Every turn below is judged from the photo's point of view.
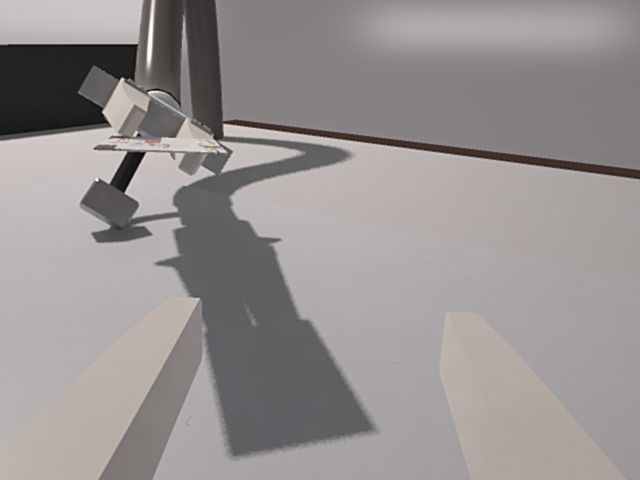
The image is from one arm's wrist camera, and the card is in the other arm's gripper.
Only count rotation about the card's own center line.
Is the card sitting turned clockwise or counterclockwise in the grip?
Counterclockwise

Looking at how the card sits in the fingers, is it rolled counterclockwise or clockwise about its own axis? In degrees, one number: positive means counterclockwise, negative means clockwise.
29.7
